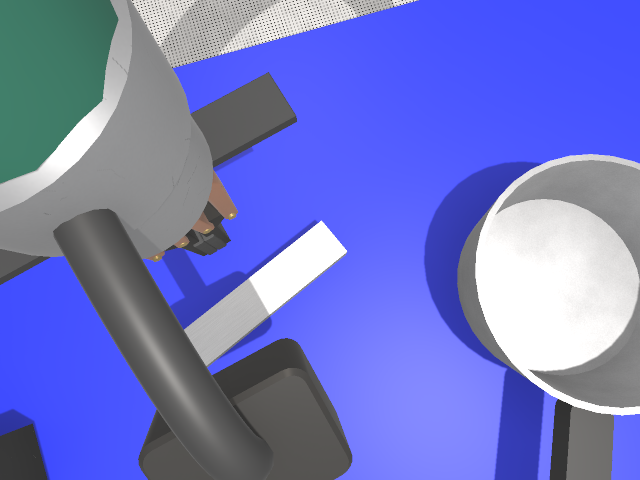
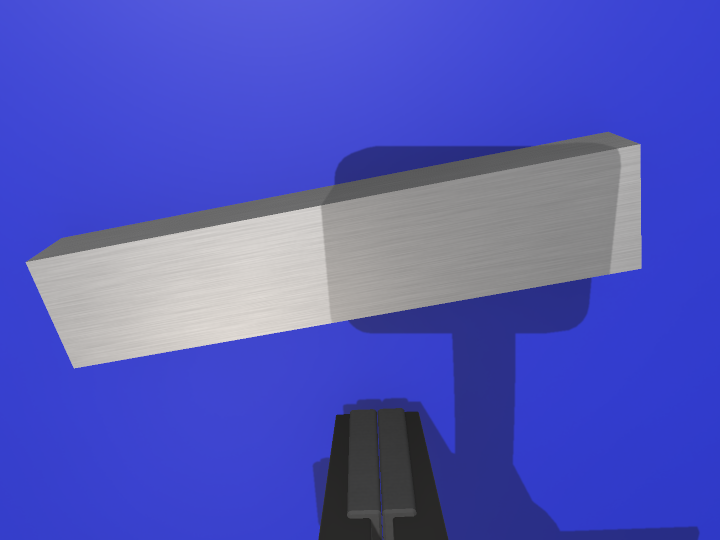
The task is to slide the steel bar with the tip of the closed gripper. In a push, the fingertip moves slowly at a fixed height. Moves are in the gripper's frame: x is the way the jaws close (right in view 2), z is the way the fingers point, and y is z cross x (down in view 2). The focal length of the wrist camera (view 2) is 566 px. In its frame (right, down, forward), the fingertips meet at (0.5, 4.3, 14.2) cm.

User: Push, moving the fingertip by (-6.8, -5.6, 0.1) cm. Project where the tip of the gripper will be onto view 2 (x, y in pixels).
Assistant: (53, 245)

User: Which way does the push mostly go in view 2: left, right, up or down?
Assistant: left

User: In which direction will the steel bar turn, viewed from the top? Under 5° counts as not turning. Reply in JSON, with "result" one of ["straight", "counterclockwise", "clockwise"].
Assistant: {"result": "clockwise"}
